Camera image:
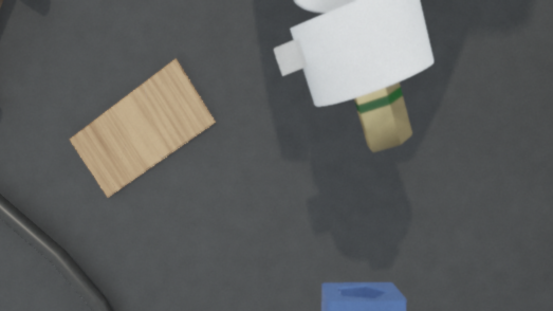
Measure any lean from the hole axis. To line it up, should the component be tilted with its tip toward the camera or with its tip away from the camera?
Tilt it 13° with its tip toward the camera.
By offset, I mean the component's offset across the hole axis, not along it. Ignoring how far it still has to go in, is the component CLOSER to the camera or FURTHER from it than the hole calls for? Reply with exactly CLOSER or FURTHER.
FURTHER
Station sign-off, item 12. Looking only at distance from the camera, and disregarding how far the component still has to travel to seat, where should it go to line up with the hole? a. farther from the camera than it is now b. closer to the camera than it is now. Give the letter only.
b
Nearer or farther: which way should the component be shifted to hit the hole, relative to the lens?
Nearer
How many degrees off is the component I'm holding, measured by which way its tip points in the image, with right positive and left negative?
17°
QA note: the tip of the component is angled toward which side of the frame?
Right
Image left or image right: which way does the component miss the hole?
Image right
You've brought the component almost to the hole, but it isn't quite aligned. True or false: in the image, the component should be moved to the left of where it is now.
True
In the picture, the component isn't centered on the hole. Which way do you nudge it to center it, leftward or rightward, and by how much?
Leftward, 4.4 mm
